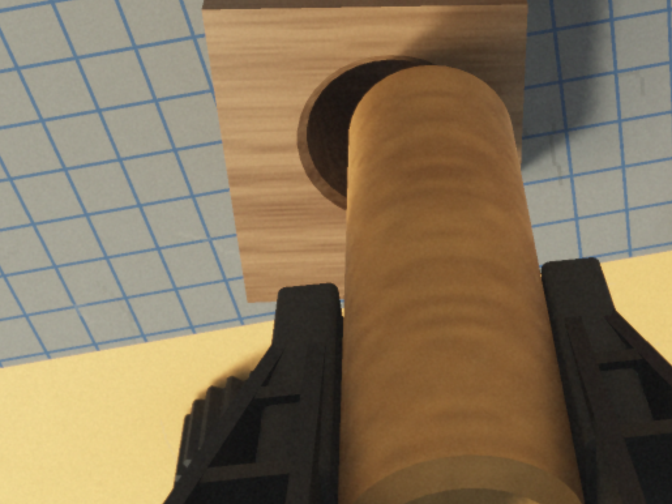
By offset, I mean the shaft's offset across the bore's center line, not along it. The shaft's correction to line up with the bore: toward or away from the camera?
Away
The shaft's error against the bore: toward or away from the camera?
Toward
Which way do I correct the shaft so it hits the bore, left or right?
left
